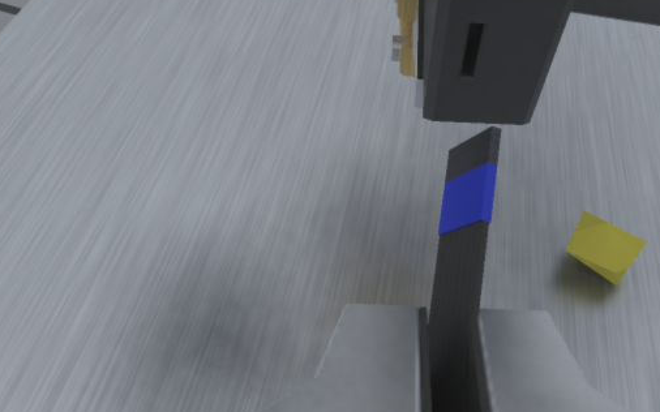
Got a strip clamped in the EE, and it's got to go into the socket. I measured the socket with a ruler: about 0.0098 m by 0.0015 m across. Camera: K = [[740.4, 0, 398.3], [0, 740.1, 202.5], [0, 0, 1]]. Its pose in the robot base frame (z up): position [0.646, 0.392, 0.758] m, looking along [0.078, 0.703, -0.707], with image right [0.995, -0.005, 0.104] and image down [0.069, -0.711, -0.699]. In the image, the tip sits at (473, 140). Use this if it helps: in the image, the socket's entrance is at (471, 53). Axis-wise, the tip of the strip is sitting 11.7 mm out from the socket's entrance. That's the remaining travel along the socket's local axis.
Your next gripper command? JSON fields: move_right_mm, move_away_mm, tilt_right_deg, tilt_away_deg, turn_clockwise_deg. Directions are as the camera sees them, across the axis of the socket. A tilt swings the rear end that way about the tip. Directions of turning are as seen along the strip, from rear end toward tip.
{"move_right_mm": 0.0, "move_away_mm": 0.2, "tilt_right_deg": 8, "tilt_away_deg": -9, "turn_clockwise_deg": -23}

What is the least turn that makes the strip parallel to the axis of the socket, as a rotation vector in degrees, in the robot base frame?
[-11, -2, 5]

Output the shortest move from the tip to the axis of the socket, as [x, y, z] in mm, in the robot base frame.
[0.0, 0.1, -0.2]

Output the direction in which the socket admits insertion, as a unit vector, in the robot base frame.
[0.00, 0.95, 0.32]

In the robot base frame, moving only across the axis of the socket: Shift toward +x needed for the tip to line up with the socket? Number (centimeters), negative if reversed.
0.00

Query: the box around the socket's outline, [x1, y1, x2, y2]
[460, 24, 484, 78]

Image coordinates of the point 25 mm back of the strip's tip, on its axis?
(445, 375)

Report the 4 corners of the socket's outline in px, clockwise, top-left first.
(470, 24), (484, 25), (472, 78), (460, 78)

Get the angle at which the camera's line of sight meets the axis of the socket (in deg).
52 degrees

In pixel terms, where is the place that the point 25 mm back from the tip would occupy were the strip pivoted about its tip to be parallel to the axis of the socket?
(479, 371)

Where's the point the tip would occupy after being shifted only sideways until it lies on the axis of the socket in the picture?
(473, 140)

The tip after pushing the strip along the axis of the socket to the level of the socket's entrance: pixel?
(472, 52)
